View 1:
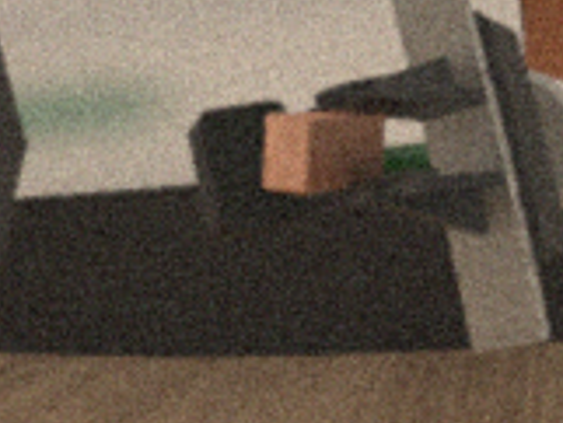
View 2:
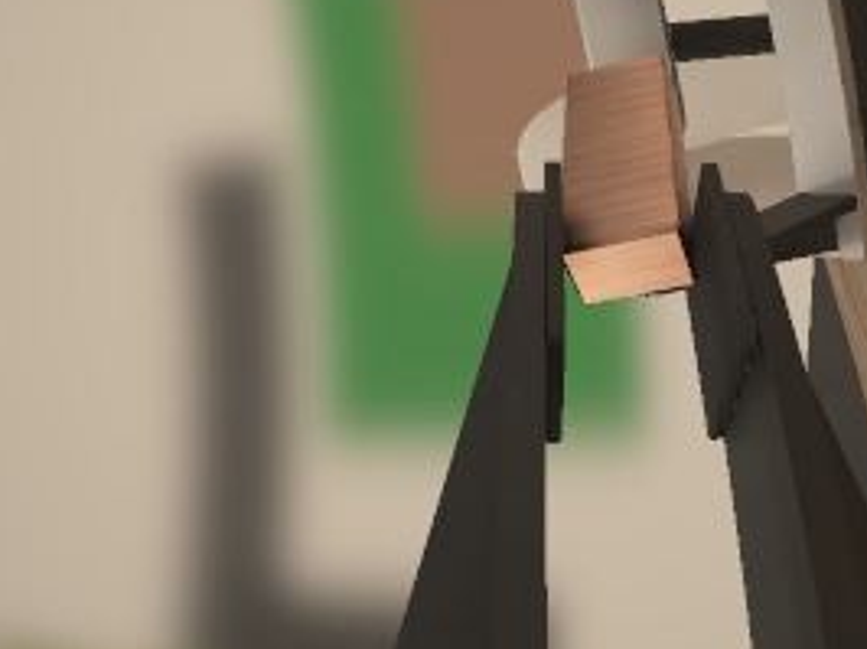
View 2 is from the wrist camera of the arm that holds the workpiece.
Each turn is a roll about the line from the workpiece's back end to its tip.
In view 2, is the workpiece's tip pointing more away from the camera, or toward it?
Away

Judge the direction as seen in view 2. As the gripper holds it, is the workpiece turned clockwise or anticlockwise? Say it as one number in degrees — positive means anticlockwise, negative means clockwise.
20

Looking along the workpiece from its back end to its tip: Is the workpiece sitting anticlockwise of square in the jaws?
Yes

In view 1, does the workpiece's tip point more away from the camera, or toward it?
Toward
